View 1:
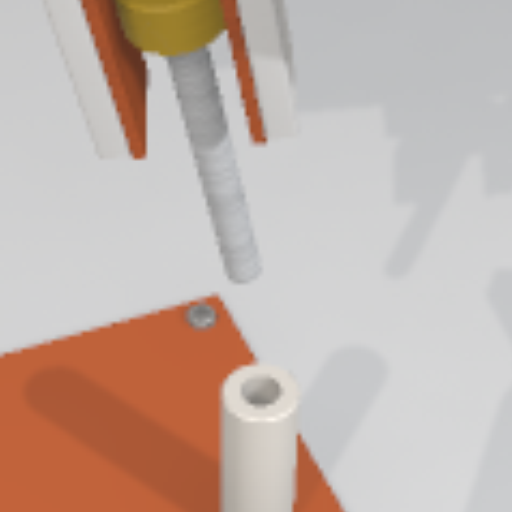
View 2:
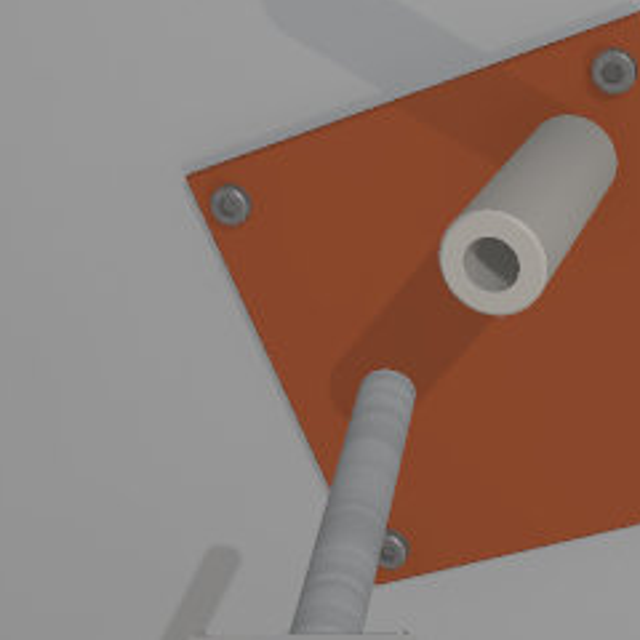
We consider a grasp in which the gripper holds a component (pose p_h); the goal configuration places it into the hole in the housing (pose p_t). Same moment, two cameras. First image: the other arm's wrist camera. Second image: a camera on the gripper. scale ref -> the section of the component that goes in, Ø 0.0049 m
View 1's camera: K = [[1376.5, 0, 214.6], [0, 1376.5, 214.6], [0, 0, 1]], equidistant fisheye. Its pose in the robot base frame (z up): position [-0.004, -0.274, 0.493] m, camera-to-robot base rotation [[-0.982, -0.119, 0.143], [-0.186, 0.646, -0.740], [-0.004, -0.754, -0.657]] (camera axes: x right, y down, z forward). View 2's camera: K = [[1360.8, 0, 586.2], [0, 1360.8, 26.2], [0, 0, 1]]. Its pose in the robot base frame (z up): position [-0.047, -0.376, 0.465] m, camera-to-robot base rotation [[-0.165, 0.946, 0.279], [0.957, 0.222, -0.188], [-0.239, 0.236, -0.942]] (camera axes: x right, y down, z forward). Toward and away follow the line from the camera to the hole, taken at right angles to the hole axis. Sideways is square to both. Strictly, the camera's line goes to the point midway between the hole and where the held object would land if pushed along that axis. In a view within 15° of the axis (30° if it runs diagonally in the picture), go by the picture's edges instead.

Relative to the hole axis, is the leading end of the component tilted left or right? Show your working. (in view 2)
Leading end at (387, 392)
20 mm back along its center line: (343, 567)
If it were straight, that would be at (283, 527)
The difference has a component of 71.5 px right
At about 13.74 px/mm, that's 71.5 / 13.74 = 5.2 mm
Its tail end leans asin(5.2 / 20) = 15° that way, so its leading end points left
Answer: left

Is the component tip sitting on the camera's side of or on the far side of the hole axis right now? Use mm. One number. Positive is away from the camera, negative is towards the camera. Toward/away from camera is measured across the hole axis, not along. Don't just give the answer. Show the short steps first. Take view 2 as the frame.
View 2: leading end at (387, 392), hole at (491, 264)
View 1: leading end at (243, 269), hole at (260, 390)
Let g be the gap along the axis, d the offset away from view 2's camera, and s the offset to the right in view 2
s ≈ -0.4 mm
In view 2 it looks 14.1 mm out along the axis: 0.5 g + 0.87 d = 14.1
In view 1 it looks -2.8 mm across the axis (right is positive): -0.83 d - 0.55 s = -2.8
Solving: g = 21.9 mm, d = 3.6 mm
Answer: 3.6
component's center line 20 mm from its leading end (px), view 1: (220, 178)
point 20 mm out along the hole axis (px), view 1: (263, 292)
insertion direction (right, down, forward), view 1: [0.00, 0.75, 0.66]
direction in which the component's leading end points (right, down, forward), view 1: [0.16, 0.59, 0.79]
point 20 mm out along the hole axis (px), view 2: (421, 356)
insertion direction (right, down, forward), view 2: [0.24, -0.24, 0.94]
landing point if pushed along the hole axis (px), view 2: (468, 287)
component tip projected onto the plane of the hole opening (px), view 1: (242, 378)
